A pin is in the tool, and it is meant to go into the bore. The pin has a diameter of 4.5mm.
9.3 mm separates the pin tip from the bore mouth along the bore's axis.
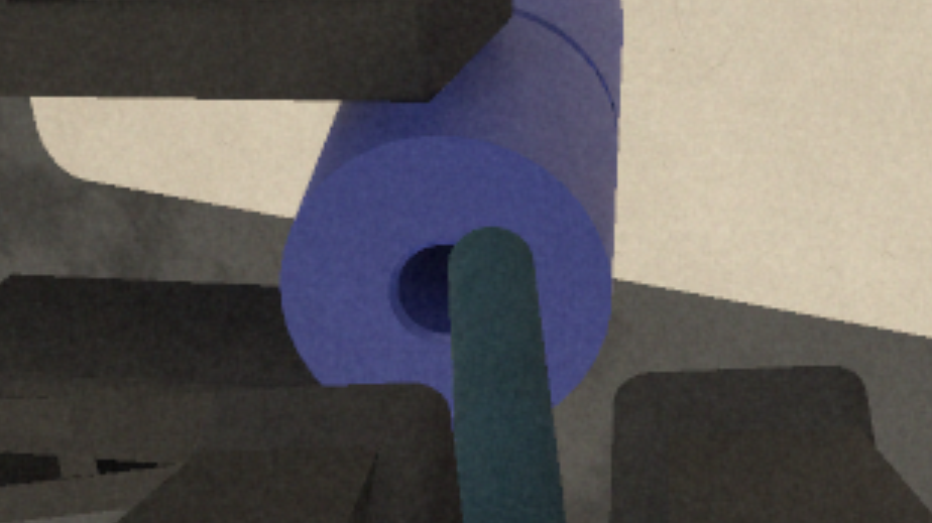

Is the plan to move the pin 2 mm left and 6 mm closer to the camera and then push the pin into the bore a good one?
Not yet. That move goes the wrong way. Tilt the pin's rear end 6° left, pivoting on its tip. Shift the pin 2 mm left and 6 mm farther from the camera. Then slide it straight in.
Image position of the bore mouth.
[445, 293]
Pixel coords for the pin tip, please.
[490, 262]
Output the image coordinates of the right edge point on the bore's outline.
[493, 302]
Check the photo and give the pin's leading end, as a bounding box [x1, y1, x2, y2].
[456, 231, 525, 293]
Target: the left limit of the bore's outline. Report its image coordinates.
[397, 283]
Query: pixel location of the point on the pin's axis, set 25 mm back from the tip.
[510, 500]
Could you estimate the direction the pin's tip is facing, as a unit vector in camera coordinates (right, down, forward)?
[-0.03, -0.45, 0.89]
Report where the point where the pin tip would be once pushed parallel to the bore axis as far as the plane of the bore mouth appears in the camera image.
[501, 198]
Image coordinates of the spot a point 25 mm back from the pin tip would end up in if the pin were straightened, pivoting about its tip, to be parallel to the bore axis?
[451, 492]
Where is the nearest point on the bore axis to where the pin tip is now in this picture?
[430, 362]
